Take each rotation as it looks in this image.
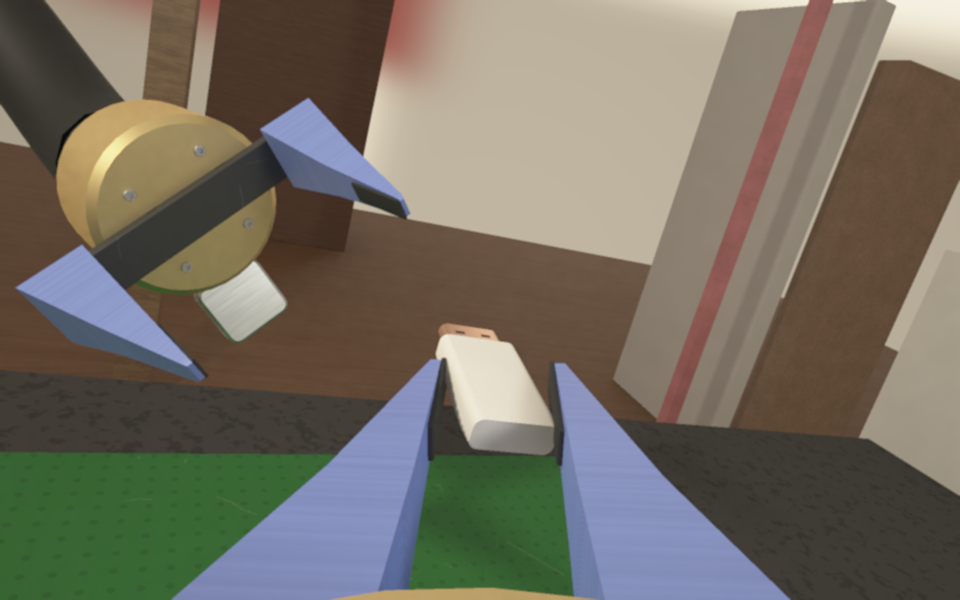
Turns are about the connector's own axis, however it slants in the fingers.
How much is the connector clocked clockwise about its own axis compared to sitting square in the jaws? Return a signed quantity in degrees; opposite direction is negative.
+15.3
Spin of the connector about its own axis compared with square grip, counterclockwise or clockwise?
Clockwise
